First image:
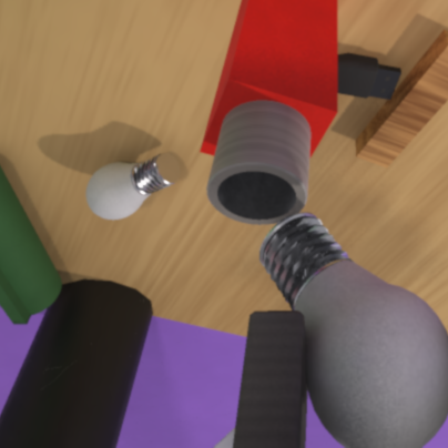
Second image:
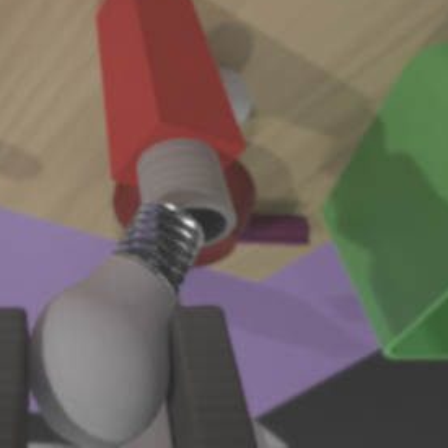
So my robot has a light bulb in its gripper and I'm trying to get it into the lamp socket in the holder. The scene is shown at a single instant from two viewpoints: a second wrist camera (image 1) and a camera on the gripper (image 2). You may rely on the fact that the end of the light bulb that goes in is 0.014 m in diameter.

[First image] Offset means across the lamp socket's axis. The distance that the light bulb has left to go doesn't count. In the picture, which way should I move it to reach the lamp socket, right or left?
left

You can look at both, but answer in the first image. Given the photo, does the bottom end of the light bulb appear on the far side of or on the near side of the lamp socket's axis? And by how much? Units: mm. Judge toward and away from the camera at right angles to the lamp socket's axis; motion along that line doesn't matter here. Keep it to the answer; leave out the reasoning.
7 mm to the far side

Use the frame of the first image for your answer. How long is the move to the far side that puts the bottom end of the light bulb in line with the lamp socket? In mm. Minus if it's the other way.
-7

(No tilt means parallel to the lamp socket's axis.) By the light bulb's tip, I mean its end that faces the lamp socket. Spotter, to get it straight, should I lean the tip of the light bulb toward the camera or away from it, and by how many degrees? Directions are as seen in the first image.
Toward the camera, 11°

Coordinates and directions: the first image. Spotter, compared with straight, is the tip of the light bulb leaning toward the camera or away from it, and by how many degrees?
Away from the camera, 11°

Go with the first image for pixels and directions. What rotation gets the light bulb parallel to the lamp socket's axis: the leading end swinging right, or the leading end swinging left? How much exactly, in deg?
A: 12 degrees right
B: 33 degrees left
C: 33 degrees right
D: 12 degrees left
C
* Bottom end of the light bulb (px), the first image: (288, 238)
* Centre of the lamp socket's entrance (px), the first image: (257, 196)
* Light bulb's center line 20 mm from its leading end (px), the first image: (347, 318)
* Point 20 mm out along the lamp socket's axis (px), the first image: (241, 298)
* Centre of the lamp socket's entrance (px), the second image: (191, 227)
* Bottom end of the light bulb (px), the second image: (172, 222)
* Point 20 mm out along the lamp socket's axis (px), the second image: (213, 324)
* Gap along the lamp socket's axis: 4 mm
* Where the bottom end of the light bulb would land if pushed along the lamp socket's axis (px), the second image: (169, 205)
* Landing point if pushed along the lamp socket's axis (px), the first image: (290, 221)
